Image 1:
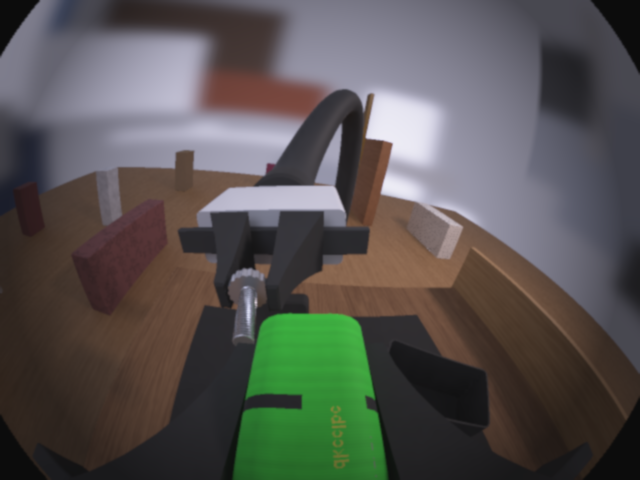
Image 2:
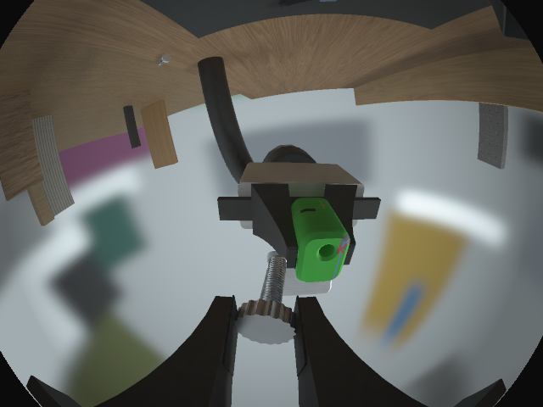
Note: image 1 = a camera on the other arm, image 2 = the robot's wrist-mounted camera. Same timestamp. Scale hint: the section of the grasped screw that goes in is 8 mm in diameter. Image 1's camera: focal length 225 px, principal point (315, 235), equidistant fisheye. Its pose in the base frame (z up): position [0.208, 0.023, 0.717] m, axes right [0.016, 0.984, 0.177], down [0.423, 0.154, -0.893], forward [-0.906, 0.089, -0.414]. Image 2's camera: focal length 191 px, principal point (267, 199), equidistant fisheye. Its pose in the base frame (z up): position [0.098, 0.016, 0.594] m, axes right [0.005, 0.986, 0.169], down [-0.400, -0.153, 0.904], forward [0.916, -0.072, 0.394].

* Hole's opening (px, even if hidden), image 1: (314, 359)
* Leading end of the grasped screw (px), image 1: (243, 342)
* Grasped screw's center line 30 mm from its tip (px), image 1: (248, 292)
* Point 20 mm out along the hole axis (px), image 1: (313, 315)
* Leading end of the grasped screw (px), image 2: (278, 261)
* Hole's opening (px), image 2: (327, 252)
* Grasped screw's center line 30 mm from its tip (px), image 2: (266, 318)
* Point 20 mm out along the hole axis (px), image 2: (339, 283)
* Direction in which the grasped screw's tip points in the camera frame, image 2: [0.16, -0.36, 0.92]
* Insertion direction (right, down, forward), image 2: [0.00, -0.42, 0.91]
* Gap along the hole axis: 6.6 mm
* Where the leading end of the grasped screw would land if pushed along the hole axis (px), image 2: (277, 251)
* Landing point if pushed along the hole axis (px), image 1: (239, 358)

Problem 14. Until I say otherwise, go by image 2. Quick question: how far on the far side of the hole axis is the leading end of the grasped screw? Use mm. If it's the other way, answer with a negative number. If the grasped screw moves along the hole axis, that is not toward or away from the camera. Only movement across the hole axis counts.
-8.2

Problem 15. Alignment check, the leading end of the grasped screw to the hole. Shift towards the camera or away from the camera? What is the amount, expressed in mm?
Away, 8.2 mm

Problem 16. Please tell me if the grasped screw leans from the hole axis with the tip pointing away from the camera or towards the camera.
Away

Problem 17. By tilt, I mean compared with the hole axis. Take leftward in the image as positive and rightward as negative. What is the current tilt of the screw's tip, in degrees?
-8°

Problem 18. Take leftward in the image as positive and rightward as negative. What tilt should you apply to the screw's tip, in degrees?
8°

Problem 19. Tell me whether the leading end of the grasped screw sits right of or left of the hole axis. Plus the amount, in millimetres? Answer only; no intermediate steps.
Left, 23.0 mm

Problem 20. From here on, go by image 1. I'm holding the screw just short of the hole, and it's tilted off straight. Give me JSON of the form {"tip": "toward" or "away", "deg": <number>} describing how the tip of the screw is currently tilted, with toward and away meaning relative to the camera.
{"tip": "toward", "deg": 5}

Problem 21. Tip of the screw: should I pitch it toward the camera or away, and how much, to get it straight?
Away, 5°
